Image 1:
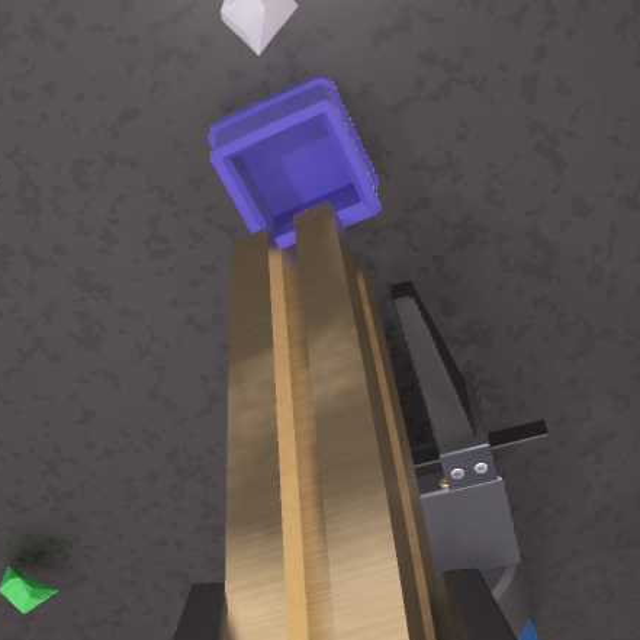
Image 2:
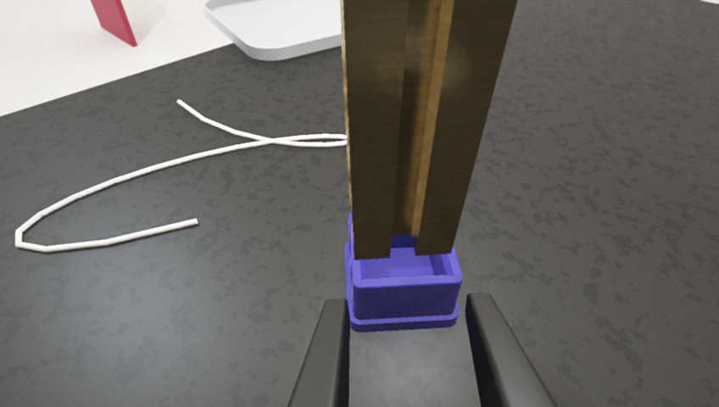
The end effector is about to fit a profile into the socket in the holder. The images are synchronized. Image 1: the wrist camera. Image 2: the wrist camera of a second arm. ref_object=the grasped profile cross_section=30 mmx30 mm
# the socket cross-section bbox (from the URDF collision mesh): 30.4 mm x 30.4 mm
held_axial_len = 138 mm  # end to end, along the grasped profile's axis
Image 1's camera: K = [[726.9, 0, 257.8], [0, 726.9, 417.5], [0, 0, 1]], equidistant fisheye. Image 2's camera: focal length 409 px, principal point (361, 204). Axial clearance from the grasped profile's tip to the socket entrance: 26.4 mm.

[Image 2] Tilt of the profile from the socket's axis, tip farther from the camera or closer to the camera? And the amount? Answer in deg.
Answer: 6 degrees farther
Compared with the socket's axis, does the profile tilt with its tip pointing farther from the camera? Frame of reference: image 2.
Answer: Yes
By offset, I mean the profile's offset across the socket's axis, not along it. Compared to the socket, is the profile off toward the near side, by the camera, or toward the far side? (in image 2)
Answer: Toward the near side, 13.9 mm.
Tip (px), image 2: (396, 219)
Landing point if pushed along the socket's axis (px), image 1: (299, 223)
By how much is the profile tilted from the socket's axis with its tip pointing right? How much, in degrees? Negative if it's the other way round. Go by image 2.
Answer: 0
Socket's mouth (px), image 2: (401, 243)
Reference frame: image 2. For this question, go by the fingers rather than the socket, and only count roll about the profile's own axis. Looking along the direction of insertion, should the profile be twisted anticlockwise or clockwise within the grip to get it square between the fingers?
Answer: clockwise
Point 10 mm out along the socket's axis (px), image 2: (403, 225)
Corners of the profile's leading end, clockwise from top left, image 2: (348, 189), (432, 184), (451, 253), (354, 260)
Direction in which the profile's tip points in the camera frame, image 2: [0.01, 0.67, 0.75]
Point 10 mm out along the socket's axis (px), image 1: (298, 194)
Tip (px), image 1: (303, 261)
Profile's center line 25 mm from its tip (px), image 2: (401, 163)
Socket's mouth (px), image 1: (297, 182)
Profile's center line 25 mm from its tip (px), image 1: (309, 314)
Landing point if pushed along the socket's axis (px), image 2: (392, 269)
